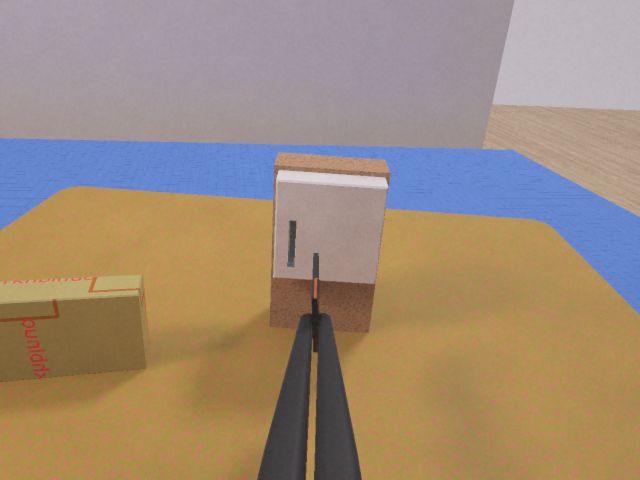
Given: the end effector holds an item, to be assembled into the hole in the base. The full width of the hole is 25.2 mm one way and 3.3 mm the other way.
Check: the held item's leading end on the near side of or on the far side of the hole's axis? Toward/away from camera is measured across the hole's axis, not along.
Near side
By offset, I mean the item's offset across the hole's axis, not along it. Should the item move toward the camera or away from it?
away
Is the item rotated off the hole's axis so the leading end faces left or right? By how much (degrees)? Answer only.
0°
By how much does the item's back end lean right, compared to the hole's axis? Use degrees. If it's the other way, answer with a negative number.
0
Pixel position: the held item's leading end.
x=316, y=278
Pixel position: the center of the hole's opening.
x=291, y=244
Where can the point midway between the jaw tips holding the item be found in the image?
x=315, y=318
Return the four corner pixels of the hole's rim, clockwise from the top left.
x=289, y=220, x=296, y=221, x=294, y=268, x=287, y=267
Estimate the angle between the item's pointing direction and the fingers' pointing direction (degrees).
1
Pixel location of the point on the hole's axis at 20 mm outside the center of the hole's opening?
x=288, y=265
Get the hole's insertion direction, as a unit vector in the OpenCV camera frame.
[0.01, -0.43, 0.90]
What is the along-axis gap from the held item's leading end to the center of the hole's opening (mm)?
36
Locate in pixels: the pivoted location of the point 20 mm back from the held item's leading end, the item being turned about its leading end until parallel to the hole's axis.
x=315, y=305
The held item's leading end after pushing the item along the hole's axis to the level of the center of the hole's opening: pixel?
x=318, y=240
